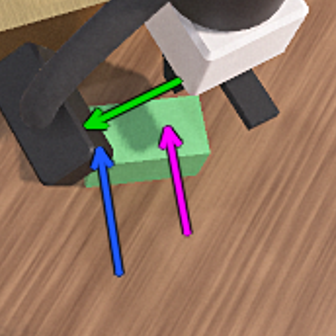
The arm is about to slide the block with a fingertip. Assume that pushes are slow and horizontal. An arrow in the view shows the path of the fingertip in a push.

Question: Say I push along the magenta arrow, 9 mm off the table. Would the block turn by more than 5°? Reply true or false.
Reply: true
